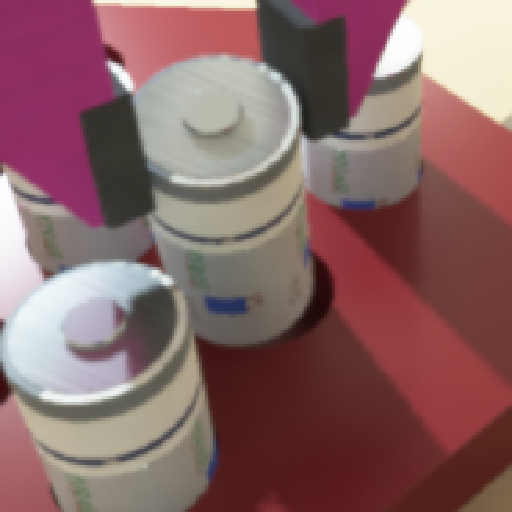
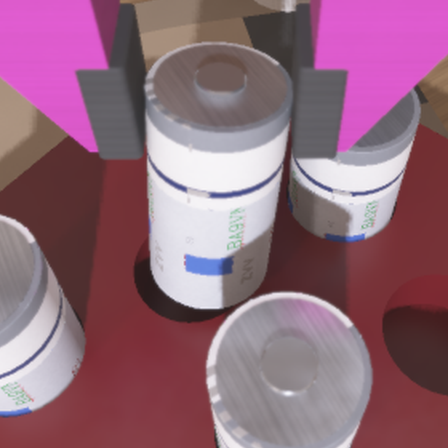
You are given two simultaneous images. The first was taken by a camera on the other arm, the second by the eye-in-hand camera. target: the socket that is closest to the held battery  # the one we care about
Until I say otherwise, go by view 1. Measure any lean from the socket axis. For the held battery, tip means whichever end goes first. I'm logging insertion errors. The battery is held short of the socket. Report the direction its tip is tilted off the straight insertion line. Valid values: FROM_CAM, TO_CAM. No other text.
FROM_CAM
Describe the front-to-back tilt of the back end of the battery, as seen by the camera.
Leaning toward the camera
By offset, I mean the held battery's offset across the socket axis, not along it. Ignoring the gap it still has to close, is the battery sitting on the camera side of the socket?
Yes
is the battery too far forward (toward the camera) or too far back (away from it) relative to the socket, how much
too far forward, 1.0 mm
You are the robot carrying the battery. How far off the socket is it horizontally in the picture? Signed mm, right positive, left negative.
-3.8 mm
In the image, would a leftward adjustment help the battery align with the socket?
No
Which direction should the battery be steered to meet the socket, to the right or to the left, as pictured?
It should be steered to the right.
